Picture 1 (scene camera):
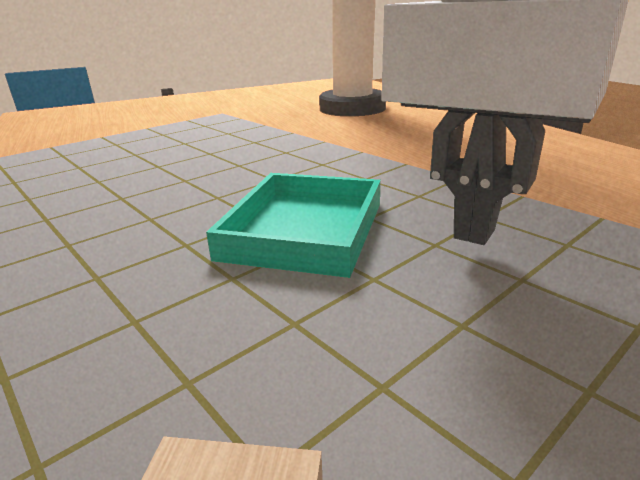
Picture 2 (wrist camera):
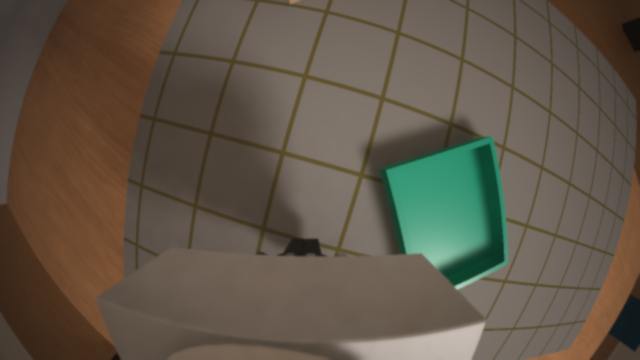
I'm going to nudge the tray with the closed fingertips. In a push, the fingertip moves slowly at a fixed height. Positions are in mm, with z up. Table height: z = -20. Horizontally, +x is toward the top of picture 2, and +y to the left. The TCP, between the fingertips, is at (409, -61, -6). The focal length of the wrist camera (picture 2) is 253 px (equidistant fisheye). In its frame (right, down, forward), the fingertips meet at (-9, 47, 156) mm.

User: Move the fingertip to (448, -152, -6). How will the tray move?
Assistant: It slides, and turns clockwise by about 30° (seen from above).

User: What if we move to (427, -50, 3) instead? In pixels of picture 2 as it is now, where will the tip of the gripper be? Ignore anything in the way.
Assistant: (285, 231)

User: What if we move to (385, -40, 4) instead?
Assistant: (273, 292)

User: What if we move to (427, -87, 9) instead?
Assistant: (349, 235)
